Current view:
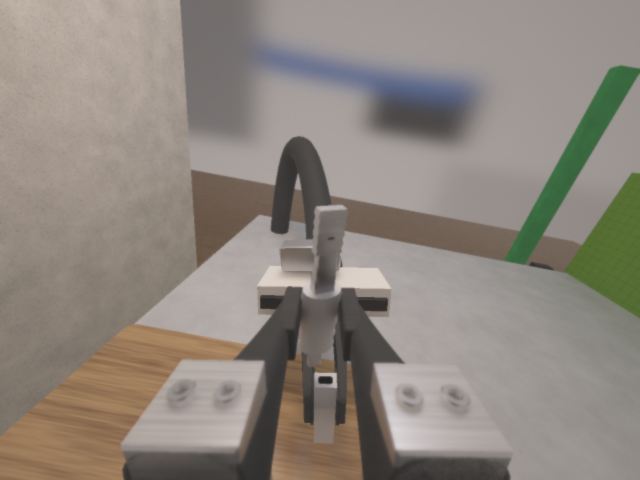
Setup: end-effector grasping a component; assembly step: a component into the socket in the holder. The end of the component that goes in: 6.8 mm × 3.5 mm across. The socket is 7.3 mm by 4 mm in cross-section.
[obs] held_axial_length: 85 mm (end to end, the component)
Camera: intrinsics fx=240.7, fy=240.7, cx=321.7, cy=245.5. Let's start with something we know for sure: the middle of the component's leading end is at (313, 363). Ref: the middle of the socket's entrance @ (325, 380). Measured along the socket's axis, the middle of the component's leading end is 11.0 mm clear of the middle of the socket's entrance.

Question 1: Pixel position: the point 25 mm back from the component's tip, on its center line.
(317, 329)

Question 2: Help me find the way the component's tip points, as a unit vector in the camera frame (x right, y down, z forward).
[-0.09, 0.86, 0.50]

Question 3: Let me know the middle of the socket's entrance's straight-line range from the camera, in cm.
14.7 cm

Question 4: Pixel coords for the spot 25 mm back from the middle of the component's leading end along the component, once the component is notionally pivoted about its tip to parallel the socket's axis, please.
(313, 325)

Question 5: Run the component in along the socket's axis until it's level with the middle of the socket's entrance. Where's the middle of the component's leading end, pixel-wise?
(313, 377)

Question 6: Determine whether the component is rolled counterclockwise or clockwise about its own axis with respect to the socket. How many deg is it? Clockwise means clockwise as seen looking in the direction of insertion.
counterclockwise, 23 degrees

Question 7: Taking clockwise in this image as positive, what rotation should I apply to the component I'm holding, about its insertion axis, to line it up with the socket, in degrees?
+23°

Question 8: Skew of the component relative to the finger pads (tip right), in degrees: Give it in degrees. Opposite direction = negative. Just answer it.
-4

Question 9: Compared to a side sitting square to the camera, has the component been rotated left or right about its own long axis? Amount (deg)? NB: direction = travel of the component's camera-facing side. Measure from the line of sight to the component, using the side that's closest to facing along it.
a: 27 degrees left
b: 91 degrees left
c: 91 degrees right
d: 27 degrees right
d

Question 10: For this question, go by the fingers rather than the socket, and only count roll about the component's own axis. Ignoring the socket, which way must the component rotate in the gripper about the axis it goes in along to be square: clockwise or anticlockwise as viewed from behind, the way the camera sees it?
clockwise

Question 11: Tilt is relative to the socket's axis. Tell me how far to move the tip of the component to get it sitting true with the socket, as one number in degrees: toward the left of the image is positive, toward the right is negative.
-4°

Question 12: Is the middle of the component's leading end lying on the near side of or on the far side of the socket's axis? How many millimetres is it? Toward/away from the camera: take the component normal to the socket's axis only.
far side, 1.3 mm

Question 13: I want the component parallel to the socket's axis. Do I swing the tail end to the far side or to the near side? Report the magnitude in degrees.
far side, 5 degrees

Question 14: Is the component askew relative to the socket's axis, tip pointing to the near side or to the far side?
far side
